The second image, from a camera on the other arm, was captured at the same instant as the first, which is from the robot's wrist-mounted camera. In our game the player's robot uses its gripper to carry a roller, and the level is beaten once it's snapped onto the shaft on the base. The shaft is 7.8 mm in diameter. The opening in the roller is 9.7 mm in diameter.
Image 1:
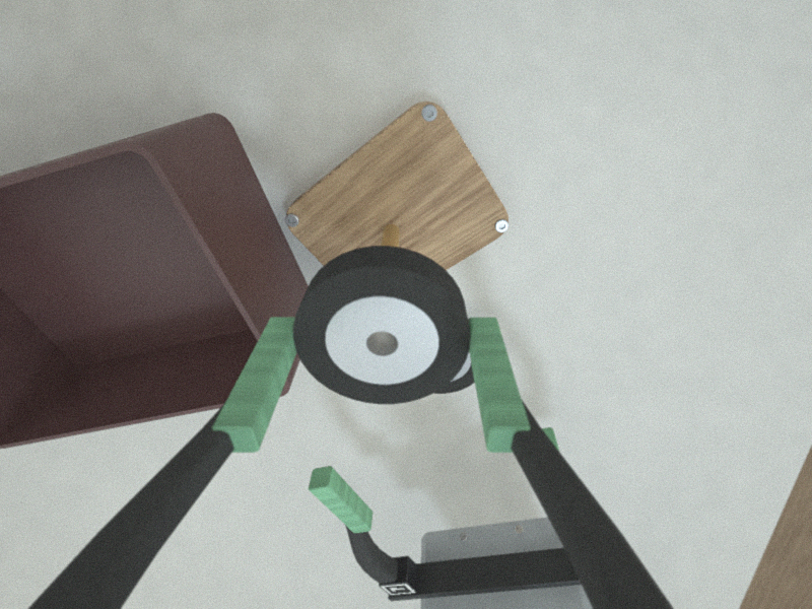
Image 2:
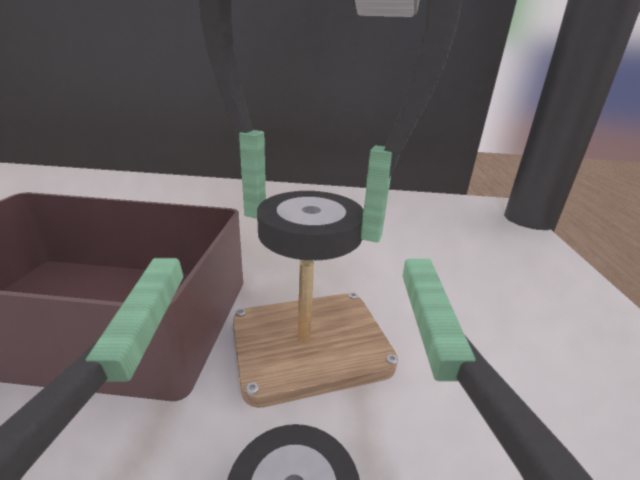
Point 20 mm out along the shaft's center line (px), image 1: [380, 324]
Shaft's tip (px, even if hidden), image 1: [384, 291]

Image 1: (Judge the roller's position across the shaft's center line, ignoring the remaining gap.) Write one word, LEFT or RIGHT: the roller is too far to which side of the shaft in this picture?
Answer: RIGHT
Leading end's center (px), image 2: [310, 234]
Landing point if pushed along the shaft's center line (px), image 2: [309, 261]
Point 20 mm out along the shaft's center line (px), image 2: [307, 227]
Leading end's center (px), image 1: [385, 317]
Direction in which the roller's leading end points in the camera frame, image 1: [0.00, -0.55, 0.84]
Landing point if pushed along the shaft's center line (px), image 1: [387, 290]
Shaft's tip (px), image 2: [306, 261]
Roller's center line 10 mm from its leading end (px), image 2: [311, 216]
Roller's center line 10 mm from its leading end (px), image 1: [383, 336]

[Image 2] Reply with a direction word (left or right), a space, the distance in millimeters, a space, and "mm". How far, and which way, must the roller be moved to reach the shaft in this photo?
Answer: left 1.4 mm

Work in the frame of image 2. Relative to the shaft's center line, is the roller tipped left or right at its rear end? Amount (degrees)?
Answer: 0 degrees

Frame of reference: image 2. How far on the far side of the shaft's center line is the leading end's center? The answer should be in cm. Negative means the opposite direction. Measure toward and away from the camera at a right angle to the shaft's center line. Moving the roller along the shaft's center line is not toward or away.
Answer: -0.01
